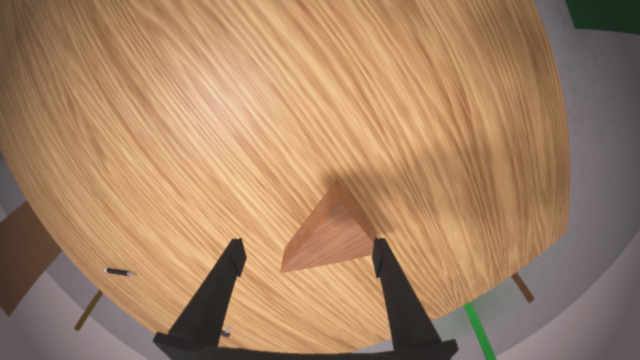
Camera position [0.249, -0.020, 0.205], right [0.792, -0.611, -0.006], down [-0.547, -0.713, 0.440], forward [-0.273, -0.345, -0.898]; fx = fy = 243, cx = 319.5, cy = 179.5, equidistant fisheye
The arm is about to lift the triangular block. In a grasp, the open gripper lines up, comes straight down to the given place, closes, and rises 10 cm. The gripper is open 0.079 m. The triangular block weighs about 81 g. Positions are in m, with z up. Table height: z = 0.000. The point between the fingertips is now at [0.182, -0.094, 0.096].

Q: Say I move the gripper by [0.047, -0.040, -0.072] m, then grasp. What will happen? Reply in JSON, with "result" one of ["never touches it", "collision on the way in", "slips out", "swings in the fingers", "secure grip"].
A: {"result": "collision on the way in"}

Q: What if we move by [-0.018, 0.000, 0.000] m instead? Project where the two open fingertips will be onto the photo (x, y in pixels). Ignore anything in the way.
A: [227, 258] and [348, 260]

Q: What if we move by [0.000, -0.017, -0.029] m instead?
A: [270, 236] and [377, 234]
